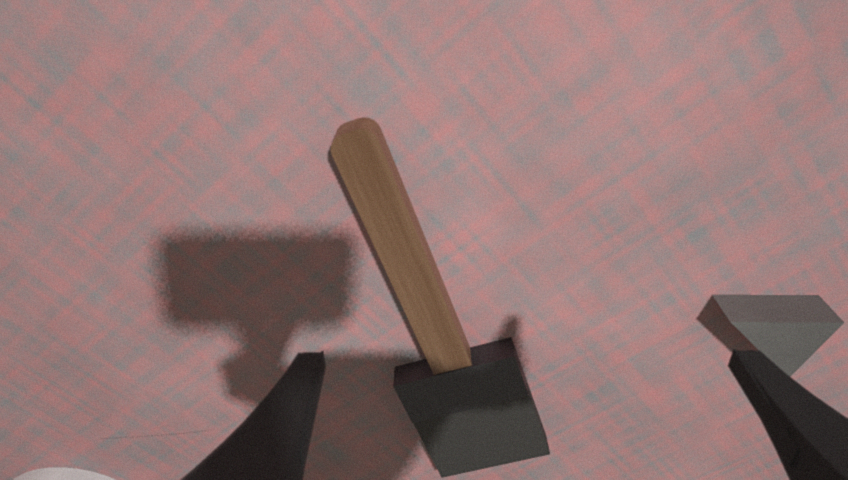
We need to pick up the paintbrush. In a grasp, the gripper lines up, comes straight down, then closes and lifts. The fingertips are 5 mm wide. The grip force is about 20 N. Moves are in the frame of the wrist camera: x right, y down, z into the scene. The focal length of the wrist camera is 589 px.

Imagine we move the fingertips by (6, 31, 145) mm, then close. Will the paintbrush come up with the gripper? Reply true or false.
true

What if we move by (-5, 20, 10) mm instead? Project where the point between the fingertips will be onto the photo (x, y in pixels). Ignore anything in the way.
(497, 435)

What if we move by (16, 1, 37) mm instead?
(561, 333)

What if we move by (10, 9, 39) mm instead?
(537, 361)

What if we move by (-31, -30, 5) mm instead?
(384, 221)

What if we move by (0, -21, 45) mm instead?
(500, 256)

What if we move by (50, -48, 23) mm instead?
(704, 154)
